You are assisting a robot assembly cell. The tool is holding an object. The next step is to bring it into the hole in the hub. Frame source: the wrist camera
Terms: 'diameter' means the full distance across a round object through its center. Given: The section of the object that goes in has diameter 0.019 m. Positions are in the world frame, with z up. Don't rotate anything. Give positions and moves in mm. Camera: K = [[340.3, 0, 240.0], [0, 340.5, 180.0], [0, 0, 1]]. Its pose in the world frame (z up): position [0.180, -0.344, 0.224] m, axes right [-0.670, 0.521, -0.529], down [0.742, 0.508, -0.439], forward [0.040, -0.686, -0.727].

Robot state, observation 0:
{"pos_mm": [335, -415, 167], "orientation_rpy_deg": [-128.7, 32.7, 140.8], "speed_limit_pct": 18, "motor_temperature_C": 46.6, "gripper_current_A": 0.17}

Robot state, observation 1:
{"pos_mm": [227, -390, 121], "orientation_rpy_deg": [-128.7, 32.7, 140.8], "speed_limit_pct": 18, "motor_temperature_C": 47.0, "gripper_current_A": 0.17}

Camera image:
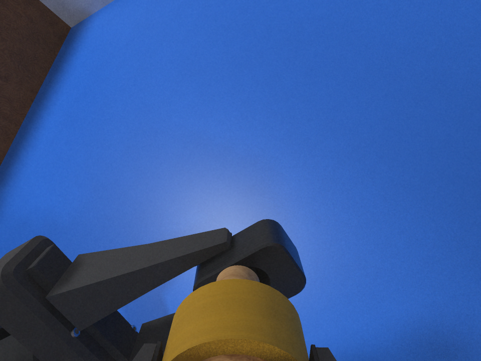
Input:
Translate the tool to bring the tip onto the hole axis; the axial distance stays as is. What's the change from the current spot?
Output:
[1, 4, -8]
